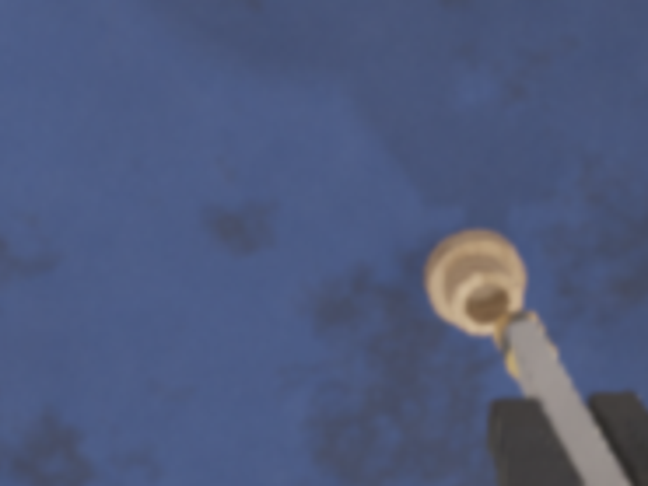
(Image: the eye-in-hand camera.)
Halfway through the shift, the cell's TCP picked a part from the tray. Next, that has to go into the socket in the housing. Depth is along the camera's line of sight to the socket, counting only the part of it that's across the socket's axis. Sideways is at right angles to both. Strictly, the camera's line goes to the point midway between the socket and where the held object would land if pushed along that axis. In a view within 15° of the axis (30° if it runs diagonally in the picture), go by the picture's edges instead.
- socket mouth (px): x=487, y=304
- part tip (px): x=516, y=329
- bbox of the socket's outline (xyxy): [463, 283, 510, 325]
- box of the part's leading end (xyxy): [492, 308, 539, 350]
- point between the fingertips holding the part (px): x=560, y=419
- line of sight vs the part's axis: 32 degrees
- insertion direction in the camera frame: [-0.04, -0.46, 0.89]
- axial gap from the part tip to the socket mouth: 10.8 mm
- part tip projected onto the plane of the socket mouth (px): x=498, y=295

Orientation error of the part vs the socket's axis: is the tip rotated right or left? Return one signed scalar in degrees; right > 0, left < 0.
0

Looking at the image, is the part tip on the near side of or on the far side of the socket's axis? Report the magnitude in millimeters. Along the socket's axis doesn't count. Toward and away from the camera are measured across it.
0.6 mm to the near side

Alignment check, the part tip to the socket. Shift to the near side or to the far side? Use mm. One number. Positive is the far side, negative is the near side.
0.6

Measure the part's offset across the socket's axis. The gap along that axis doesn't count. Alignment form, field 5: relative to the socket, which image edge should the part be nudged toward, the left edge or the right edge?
Left edge

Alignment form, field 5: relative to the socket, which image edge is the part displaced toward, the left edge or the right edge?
Right edge
